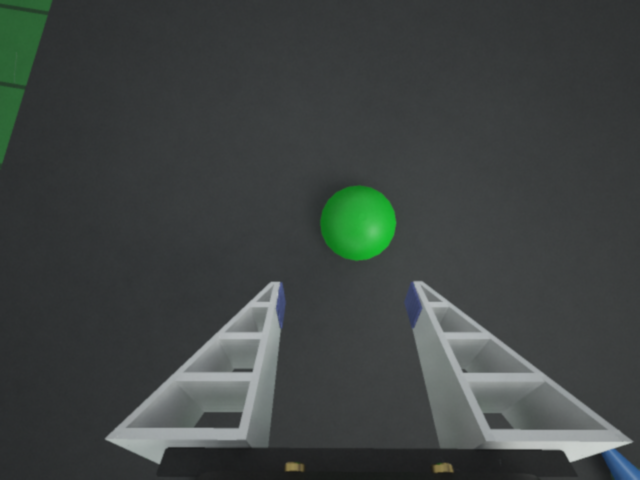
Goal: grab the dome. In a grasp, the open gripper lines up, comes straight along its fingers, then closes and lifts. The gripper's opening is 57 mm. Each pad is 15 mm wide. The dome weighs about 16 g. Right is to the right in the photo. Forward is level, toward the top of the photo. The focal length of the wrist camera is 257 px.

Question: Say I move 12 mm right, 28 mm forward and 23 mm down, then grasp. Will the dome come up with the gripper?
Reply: No

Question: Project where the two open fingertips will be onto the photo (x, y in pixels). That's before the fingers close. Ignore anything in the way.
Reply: [312, 237] and [414, 236]

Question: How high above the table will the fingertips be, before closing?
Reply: 17 mm

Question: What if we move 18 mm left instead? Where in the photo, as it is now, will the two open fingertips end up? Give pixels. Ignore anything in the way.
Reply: [246, 292] and [368, 292]

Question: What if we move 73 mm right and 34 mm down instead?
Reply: [415, 285] and [512, 285]

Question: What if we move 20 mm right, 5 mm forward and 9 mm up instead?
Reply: [328, 283] and [462, 282]
